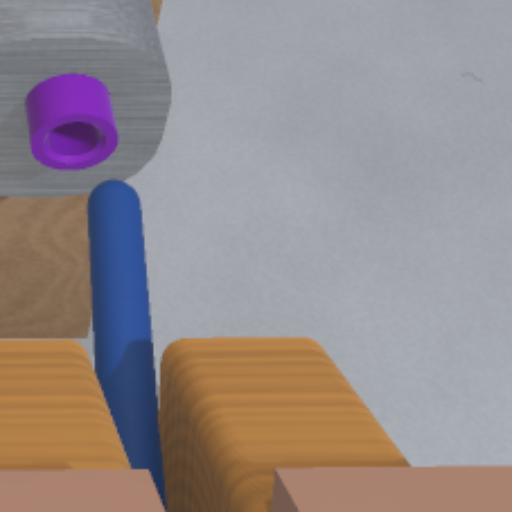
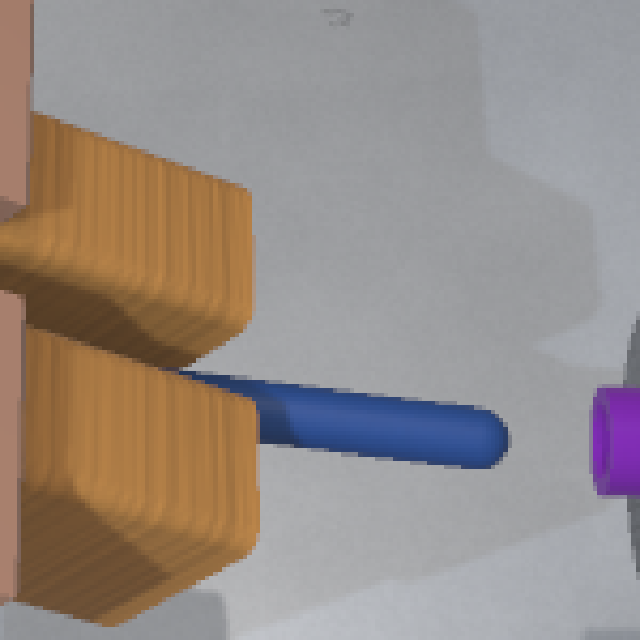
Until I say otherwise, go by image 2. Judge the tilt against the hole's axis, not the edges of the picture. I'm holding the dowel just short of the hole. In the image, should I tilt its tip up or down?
Up
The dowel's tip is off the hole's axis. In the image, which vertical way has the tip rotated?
Down
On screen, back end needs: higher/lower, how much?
Lower, 5°
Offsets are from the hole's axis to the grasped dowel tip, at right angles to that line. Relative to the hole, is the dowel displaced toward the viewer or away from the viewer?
Toward the viewer
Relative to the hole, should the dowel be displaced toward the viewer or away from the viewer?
Away from the viewer
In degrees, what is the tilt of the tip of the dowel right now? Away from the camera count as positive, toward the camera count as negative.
-3°
